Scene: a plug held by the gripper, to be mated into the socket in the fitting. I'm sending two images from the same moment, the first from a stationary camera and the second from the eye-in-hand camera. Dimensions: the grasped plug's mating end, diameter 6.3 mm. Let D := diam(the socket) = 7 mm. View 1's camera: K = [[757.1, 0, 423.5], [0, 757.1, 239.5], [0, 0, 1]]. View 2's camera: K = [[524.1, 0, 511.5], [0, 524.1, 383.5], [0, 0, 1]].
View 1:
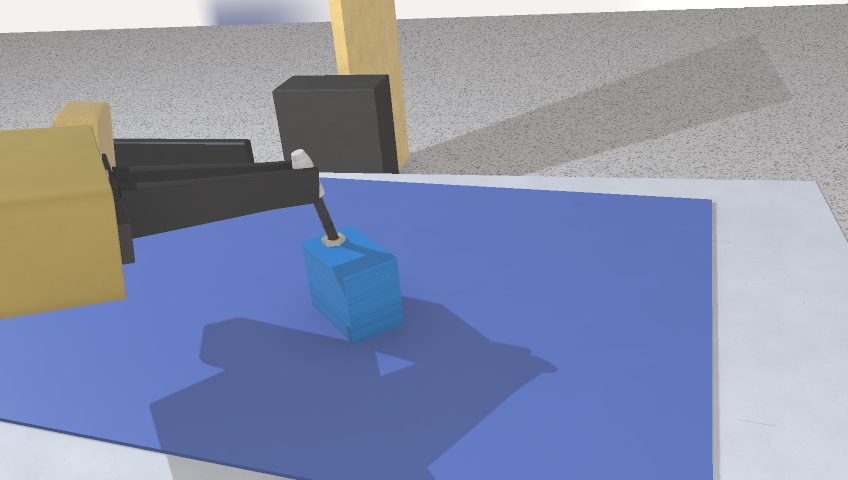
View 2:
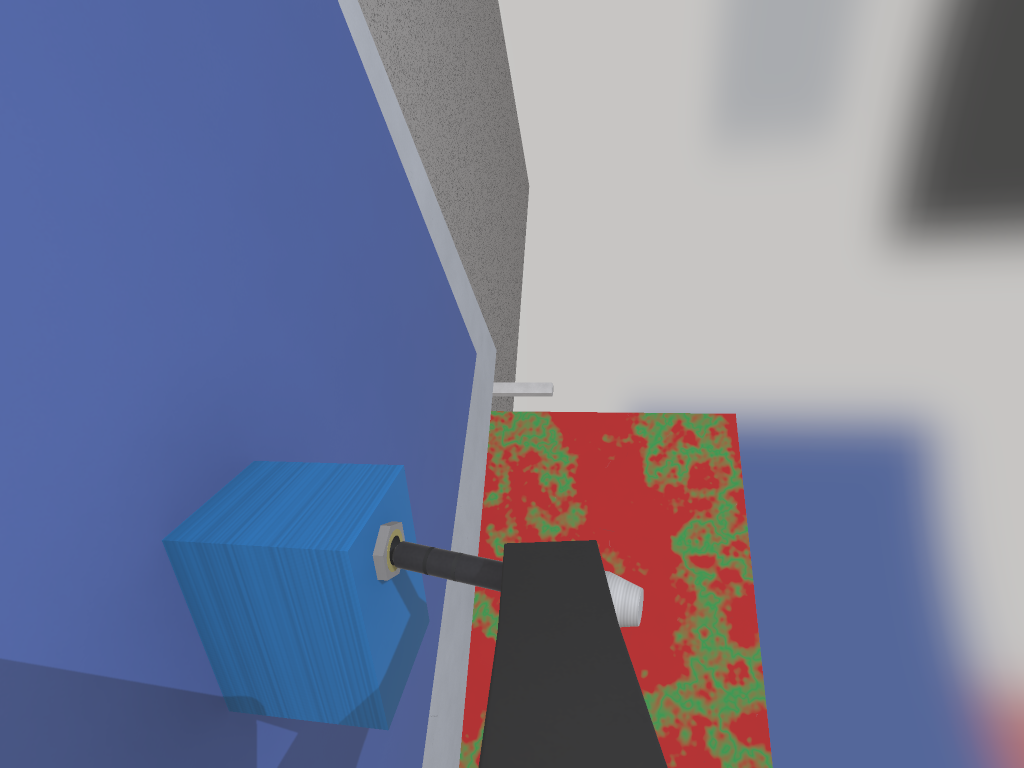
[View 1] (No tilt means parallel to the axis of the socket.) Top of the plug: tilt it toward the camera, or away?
Away
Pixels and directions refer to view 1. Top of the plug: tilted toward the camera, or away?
Toward
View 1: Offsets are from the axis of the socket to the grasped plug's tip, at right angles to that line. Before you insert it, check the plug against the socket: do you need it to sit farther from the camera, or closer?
Farther
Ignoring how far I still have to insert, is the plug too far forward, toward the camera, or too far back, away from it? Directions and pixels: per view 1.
It's too far forward.
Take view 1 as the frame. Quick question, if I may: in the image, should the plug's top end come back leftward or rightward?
It should come back 12° rightward.
